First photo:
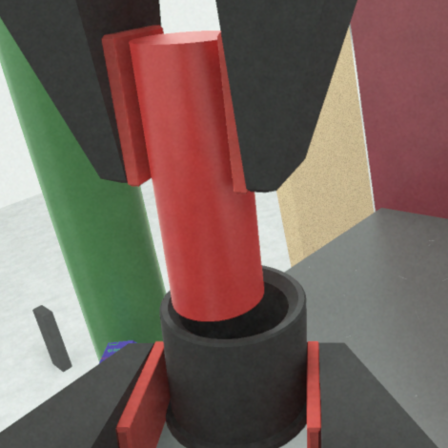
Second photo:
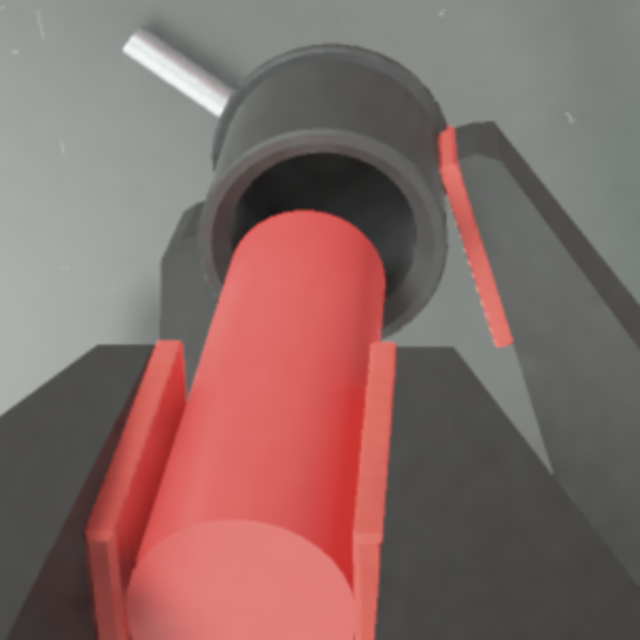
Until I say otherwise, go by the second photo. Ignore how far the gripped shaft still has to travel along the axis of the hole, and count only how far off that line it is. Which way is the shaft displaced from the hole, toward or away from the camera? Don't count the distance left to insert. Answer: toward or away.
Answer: away
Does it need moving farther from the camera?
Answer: No.
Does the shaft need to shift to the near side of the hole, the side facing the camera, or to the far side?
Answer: near
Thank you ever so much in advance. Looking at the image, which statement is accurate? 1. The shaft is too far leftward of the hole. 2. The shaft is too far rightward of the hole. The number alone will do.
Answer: 1
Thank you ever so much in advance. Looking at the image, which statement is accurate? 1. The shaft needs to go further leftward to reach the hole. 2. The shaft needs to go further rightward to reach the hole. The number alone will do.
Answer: 2
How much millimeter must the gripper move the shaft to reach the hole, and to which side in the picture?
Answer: 1.2 mm to the right
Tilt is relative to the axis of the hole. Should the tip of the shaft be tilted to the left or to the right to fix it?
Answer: The tip should be tilted to the left.
